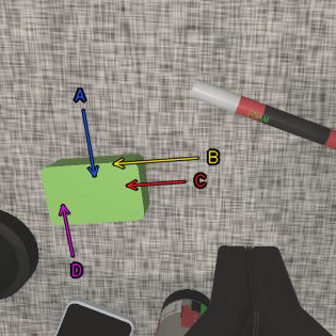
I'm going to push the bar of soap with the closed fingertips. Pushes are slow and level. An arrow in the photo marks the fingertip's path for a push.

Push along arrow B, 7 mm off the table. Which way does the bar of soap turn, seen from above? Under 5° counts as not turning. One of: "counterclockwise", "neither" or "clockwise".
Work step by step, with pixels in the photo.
The push goes from (197, 158) to (114, 163).
In the photo, it goes mostly left.
The center of mass is at (98, 189).
The push's line passes above the center of mass.
Pushing left, above the center of mass, turns it counterclockwise.
Answer: counterclockwise
